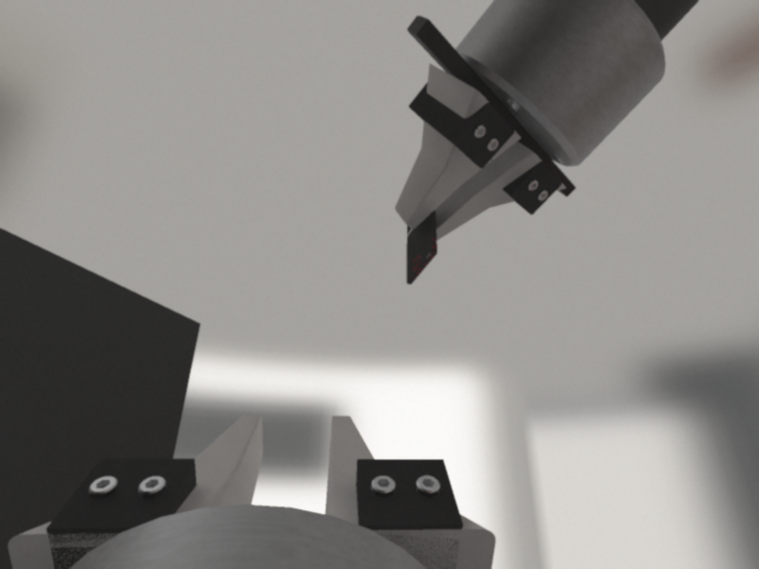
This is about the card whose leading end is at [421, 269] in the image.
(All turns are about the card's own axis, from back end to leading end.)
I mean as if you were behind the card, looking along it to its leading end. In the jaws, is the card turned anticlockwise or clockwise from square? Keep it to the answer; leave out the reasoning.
Clockwise
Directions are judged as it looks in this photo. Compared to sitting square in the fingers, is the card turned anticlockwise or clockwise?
Anticlockwise
